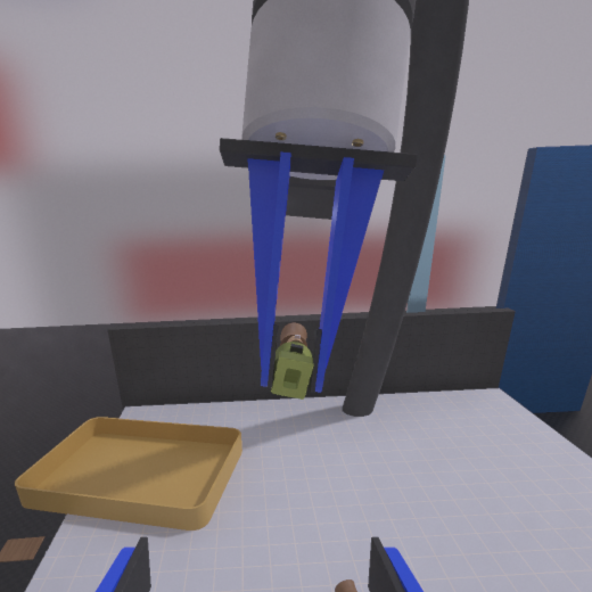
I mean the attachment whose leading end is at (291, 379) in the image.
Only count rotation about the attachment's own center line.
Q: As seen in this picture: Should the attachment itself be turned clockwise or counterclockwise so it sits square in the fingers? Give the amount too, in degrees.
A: 6.7 degrees counterclockwise
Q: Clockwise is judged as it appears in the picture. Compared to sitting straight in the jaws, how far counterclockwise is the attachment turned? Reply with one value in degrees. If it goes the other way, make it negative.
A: -6.7
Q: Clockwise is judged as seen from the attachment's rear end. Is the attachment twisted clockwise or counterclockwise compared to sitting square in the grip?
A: counterclockwise
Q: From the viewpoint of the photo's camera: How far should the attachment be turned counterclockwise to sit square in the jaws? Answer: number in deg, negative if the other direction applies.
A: +6.7
